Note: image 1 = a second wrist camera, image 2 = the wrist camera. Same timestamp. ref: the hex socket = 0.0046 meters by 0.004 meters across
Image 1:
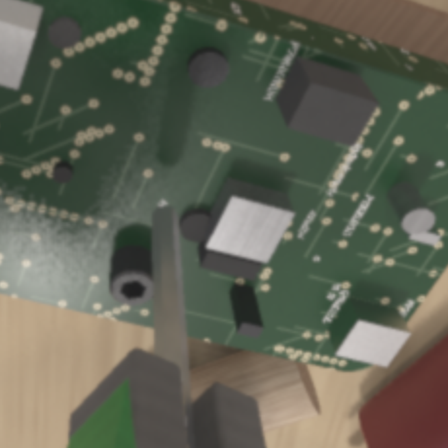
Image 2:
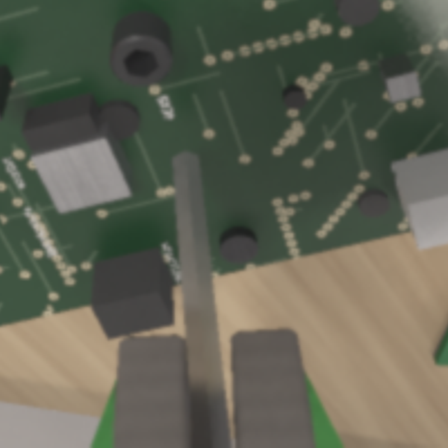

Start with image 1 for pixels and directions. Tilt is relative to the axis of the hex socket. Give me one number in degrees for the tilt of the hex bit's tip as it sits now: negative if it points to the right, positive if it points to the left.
-2°
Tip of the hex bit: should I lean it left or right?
Left.
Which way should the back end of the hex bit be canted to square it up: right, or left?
It should be canted right.
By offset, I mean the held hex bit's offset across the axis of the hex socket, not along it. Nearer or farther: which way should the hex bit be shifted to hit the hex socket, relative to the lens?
Farther
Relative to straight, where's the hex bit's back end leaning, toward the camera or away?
It's leaning toward the camera.
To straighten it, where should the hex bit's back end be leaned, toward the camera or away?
It should be leaned away from the camera.
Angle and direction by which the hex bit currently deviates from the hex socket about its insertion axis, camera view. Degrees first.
14° clockwise
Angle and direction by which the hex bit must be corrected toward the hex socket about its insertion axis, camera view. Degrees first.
14° counterclockwise
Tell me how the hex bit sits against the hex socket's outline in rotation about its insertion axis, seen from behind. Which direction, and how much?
Clockwise, 14 degrees
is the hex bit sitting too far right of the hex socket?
yes
